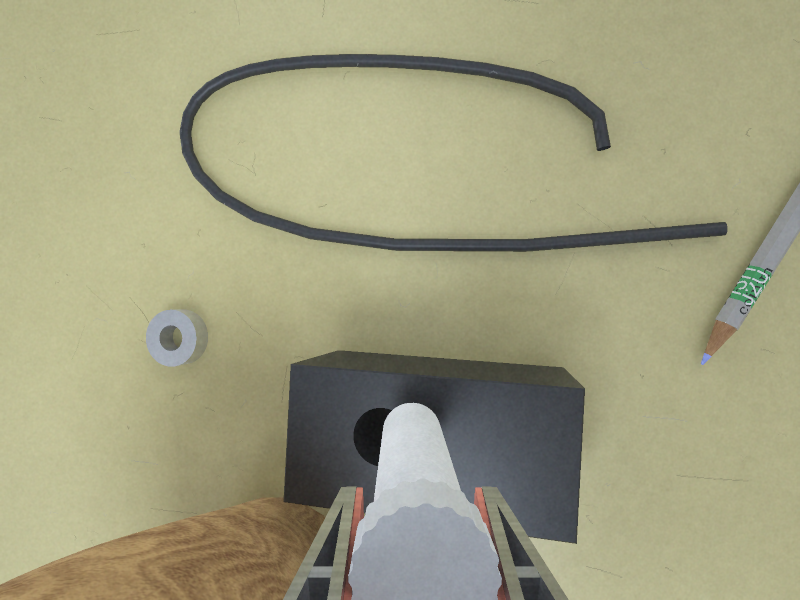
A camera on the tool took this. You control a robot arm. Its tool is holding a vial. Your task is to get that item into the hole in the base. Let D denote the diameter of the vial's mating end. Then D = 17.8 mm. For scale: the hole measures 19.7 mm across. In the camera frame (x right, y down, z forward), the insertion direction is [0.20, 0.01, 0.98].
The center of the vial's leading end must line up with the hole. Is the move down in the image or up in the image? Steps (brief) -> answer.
Leading end at (411, 430), hole at (381, 437)
Gap along the axis ≈ 9.9 mm
Pushed straight in, it lands at (416, 423)
Its miss has a component of 15.9 px up in the image
Scale that way ≈ 3.02 px/mm
Offset = 15.9 / 3.02 = 5.3 mm
=> down

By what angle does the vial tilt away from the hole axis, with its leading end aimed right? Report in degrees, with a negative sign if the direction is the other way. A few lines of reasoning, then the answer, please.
Leading end at (411, 430)
50 mm back along its center line: (417, 494)
If it were straight, that would be at (370, 490)
The difference has a component of 46.1 px right
At about 4.68 px/mm, that's 46.1 / 4.68 = 9.9 mm
Its back end leans asin(9.9 / 50) = 11° that way, so its leading end points left
=> -11

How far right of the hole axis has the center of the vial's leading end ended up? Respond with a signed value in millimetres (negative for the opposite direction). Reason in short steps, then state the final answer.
Leading end at (411, 430), hole at (381, 437)
Gap along the axis ≈ 9.9 mm
Pushed straight in, it lands at (416, 423)
Its miss has a component of 35.4 px right
Scale that way ≈ 2.96 px/mm
Offset = 35.4 / 2.96 = 12.0 mm
=> 12.0

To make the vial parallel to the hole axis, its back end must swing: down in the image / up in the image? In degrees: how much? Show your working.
Leading end at (411, 430)
50 mm back along its center line: (417, 494)
If it were straight, that would be at (370, 490)
The difference has a component of 2.3 px down in the image
At about 4.78 px/mm, that's 2.3 / 4.78 = 0.5 mm
Its back end leans asin(0.5 / 50) = 1° that way, so its leading end points up in the image
=> up, 1°
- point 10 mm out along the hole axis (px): (374, 445)
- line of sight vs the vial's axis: 15°
